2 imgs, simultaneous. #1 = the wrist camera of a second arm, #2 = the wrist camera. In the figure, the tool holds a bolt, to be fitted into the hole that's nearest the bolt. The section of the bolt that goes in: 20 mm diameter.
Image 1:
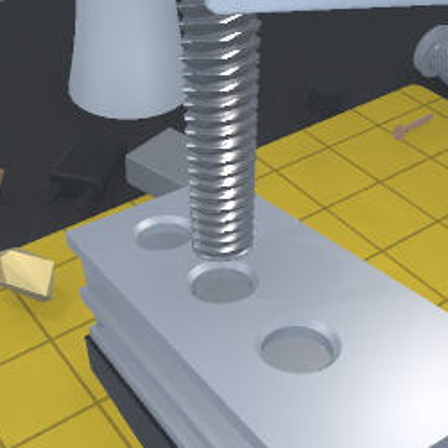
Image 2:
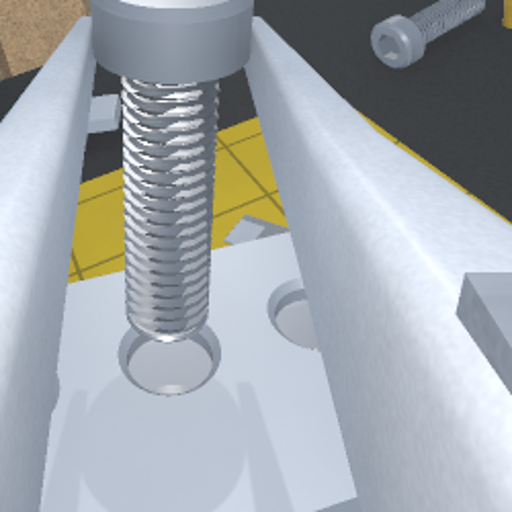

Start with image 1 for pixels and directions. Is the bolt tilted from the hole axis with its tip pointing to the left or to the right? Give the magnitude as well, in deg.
Right, 1°
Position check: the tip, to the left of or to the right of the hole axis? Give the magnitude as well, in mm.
0 mm
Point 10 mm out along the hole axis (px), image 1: (222, 253)
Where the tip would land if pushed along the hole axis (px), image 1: (222, 280)
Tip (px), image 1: (222, 247)
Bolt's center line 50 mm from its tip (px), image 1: (220, 54)
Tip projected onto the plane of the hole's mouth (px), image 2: (169, 351)
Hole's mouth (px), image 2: (169, 351)
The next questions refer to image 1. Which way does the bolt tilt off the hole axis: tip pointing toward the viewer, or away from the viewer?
Toward
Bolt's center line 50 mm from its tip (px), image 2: (170, 126)
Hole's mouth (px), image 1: (221, 280)
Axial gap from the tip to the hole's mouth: 12 mm
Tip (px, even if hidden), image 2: (166, 312)
